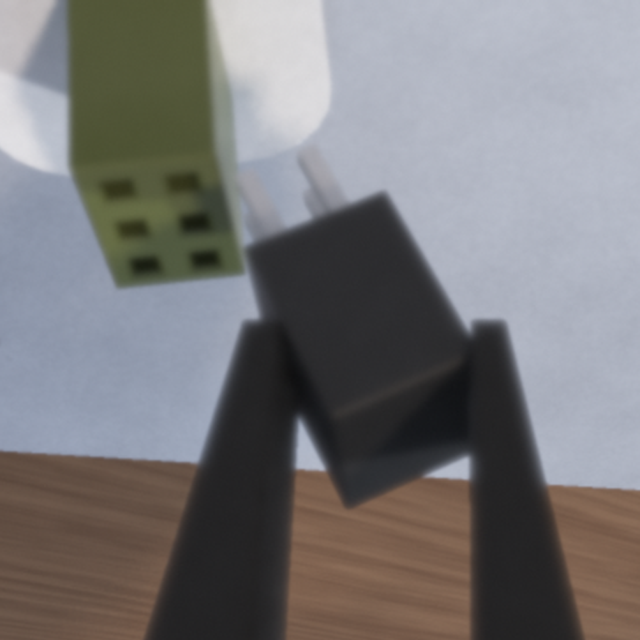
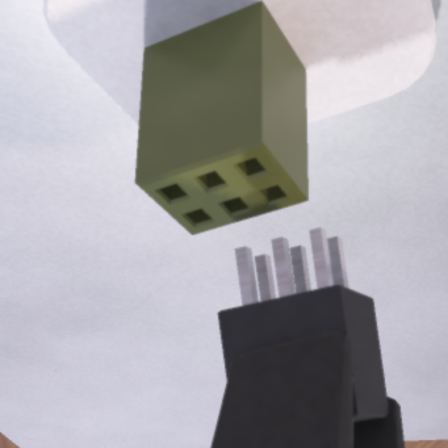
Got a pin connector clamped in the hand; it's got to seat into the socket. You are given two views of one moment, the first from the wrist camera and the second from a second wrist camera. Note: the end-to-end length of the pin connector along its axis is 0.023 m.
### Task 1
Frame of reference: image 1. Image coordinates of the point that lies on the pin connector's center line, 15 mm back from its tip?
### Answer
[363, 353]
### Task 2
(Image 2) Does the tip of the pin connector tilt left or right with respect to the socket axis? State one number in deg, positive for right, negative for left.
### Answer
-8.1
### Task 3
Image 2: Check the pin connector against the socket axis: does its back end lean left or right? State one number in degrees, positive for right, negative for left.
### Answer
8.1
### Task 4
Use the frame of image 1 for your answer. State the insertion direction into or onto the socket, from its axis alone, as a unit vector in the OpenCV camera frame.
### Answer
[-0.13, -0.89, 0.43]
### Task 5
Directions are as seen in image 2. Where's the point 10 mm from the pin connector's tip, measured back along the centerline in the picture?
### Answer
[299, 323]
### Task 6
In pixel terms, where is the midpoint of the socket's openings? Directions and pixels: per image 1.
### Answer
[163, 228]
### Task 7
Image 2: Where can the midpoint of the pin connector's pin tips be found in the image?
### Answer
[288, 243]
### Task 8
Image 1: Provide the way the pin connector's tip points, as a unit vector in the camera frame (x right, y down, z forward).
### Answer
[-0.45, -0.82, 0.36]
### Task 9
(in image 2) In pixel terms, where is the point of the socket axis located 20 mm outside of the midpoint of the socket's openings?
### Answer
[219, 351]
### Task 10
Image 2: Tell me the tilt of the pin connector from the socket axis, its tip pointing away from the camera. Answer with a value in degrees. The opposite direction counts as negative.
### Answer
-17.7
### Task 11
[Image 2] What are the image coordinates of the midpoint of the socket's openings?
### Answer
[223, 194]
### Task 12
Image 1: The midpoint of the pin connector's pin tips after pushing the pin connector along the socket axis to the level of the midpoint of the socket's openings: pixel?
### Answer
[282, 191]
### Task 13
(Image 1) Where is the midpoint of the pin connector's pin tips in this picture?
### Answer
[283, 205]
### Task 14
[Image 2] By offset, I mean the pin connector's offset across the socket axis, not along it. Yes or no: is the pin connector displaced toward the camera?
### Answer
No
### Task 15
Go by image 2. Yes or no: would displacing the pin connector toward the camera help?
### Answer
Yes
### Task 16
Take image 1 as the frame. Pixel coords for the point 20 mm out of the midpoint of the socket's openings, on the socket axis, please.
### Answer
[172, 444]
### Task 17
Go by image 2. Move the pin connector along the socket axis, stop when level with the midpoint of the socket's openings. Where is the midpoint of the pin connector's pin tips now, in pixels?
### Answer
[288, 233]
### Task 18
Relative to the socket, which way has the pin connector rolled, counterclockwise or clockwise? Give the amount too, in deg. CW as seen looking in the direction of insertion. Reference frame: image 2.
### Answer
0.0 degrees
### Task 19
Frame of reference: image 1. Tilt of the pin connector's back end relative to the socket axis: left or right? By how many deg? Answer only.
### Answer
19.4 degrees right
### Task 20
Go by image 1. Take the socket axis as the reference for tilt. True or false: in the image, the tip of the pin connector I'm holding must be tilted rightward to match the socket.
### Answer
True
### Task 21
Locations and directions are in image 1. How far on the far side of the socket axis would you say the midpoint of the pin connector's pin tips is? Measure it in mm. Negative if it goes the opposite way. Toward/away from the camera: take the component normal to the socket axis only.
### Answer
-4.3
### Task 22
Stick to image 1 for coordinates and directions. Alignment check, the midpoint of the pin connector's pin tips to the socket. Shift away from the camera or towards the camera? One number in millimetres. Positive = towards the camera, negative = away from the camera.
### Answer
-4.3
